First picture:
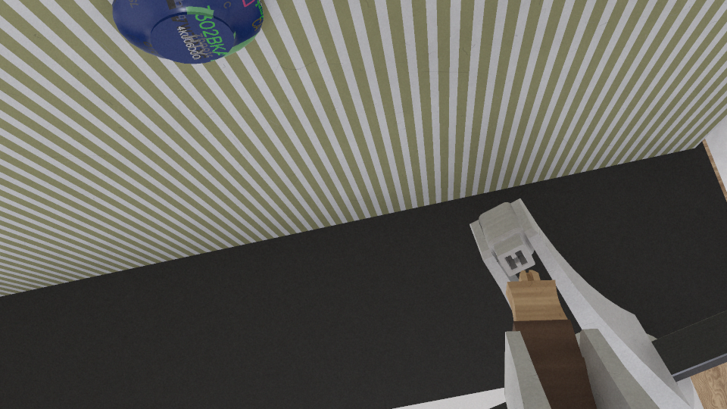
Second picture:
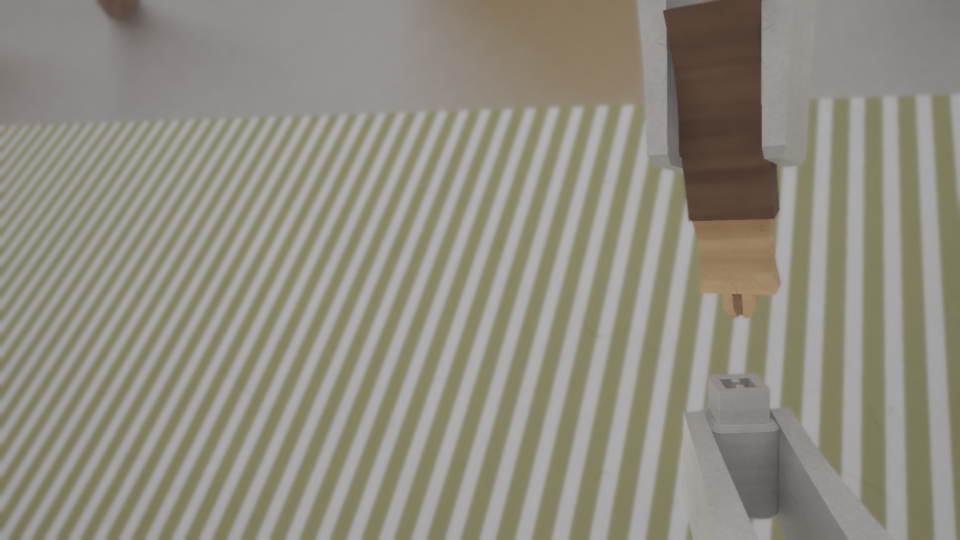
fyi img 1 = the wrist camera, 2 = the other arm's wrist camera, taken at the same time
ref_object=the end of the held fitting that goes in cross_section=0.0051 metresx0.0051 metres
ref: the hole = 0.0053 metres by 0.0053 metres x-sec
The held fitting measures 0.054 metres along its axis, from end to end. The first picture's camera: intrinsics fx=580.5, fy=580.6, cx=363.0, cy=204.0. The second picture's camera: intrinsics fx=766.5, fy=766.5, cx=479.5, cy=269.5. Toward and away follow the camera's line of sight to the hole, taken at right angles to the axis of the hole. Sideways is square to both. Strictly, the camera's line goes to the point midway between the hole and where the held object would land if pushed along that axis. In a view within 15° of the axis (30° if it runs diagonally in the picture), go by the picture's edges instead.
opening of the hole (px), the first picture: (516, 260)
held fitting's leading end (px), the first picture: (526, 273)
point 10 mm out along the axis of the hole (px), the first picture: (524, 280)
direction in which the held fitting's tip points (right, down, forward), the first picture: [0.02, -0.64, 0.77]
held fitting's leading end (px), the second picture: (742, 314)
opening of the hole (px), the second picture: (737, 382)
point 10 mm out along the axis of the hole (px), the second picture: (737, 328)
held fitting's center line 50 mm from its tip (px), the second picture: (716, 27)
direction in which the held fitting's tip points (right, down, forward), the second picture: [0.19, 0.93, 0.31]
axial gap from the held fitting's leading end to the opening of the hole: 1.16 cm
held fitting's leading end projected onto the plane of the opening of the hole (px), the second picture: (742, 375)
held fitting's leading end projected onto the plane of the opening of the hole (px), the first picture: (516, 250)
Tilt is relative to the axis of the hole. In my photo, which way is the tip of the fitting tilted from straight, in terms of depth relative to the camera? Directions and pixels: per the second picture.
Away from the camera
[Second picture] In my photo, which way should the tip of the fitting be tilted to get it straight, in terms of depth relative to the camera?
Toward the camera
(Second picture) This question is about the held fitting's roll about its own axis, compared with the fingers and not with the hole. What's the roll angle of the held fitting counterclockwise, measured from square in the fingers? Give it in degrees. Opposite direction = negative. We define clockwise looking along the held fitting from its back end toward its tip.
0
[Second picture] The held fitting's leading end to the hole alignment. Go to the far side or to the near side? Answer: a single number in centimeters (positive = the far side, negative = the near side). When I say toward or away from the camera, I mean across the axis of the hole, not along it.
-0.35
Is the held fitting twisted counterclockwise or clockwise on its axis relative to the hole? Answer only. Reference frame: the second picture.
clockwise
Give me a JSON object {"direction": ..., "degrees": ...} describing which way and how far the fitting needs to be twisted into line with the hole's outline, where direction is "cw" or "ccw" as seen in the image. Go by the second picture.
{"direction": "ccw", "degrees": 28}
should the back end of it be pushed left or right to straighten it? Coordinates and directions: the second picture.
right
